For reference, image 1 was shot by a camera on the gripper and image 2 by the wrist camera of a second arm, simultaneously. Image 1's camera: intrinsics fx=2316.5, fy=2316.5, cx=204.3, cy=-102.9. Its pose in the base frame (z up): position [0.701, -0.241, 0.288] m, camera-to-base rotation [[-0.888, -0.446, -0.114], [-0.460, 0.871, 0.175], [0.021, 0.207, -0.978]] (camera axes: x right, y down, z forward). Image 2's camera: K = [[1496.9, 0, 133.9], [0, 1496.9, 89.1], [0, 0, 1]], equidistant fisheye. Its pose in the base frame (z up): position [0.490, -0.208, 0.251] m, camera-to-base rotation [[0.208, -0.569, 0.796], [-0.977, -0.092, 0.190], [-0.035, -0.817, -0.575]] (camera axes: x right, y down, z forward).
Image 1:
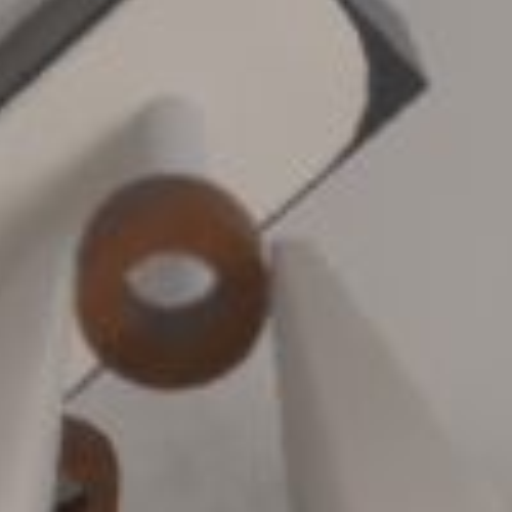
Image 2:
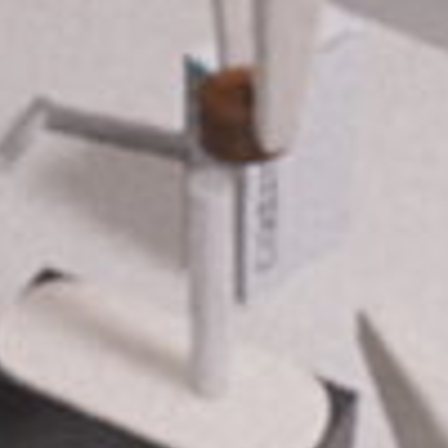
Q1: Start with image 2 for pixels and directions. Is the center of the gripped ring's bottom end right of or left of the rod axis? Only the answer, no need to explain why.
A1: Right

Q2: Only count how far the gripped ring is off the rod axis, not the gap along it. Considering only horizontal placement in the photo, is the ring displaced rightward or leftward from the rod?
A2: It's displaced rightward.

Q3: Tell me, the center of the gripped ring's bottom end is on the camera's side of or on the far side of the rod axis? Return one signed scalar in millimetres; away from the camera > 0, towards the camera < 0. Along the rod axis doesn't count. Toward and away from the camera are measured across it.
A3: +2

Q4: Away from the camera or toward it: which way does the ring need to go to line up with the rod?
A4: toward

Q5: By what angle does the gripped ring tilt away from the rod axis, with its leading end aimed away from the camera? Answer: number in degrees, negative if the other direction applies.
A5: 0
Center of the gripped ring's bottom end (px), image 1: (171, 261)
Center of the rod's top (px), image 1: (174, 294)
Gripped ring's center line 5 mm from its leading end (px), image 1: (171, 284)
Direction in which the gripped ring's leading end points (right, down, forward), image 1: [-0.02, -0.21, 0.98]
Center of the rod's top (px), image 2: (210, 183)
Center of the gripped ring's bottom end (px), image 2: (244, 137)
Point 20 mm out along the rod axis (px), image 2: (209, 76)
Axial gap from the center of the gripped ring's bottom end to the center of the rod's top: 7 mm
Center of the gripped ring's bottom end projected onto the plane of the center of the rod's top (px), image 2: (244, 175)
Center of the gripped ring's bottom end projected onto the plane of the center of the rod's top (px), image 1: (170, 229)
